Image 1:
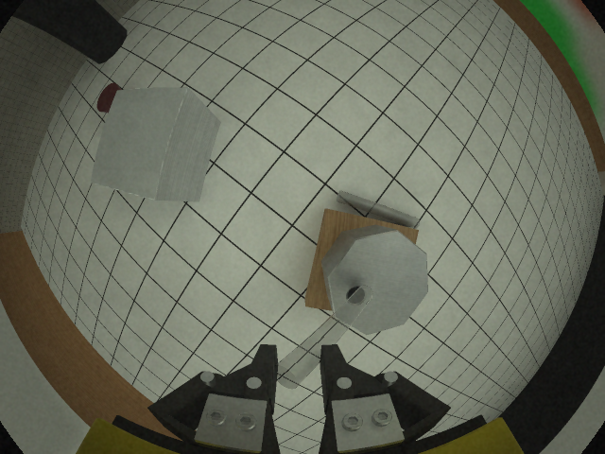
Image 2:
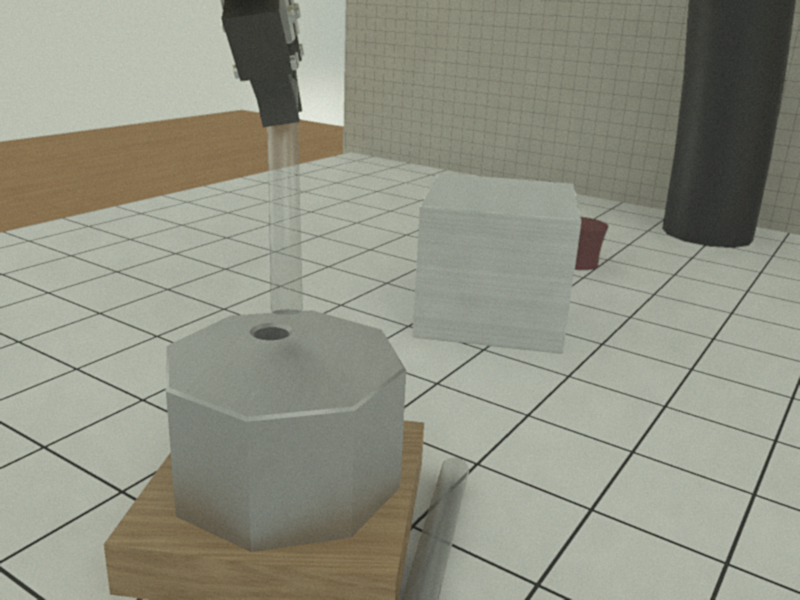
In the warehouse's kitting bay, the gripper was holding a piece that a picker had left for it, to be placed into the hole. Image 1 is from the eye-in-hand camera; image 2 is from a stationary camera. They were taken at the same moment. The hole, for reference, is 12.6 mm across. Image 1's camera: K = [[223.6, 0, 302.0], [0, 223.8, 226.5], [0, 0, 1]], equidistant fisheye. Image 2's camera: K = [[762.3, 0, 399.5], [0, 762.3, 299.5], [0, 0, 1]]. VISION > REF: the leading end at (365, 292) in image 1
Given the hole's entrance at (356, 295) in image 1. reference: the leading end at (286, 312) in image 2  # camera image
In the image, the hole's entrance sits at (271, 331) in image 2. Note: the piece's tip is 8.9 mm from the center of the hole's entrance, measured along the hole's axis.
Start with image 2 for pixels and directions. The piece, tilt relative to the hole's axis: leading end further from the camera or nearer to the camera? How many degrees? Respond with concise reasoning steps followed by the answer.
If it were straight, the piece would be seen about 67° from end-on
It's seen about 101° from end-on
Its back end leans 101 - 67 = 34° further from the camera, so its leading end points nearer to the camera
Answer: 34 deg nearer
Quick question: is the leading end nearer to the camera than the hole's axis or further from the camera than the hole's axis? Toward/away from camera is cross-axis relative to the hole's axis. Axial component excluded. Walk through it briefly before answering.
Image 2: leading end at (286, 312), hole at (271, 331)
Image 1: leading end at (365, 292), hole at (356, 295)
Let g be the gap along the axis, d the offset away from image 2's camera, and s the offset to the right in image 2
s ≈ 5.4 mm
In image 2 it looks 6.5 mm out along the axis: 0.91 g + 0.42 d = 6.5
In image 1 it looks 6.0 mm across the axis (right is positive): -0.87 d + 0.49 s = 6.0
Solving: g = 8.9 mm, d = -3.9 mm
Answer: nearer
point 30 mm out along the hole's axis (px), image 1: (369, 315)
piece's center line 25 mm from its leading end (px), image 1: (351, 309)
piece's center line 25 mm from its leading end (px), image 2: (285, 242)
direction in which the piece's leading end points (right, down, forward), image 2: [0.05, 0.98, -0.20]
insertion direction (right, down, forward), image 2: [-0.04, 0.93, 0.38]
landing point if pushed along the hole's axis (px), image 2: (287, 335)
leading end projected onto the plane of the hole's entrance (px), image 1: (361, 287)
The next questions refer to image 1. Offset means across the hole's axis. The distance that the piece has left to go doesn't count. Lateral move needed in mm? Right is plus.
-3.4 mm
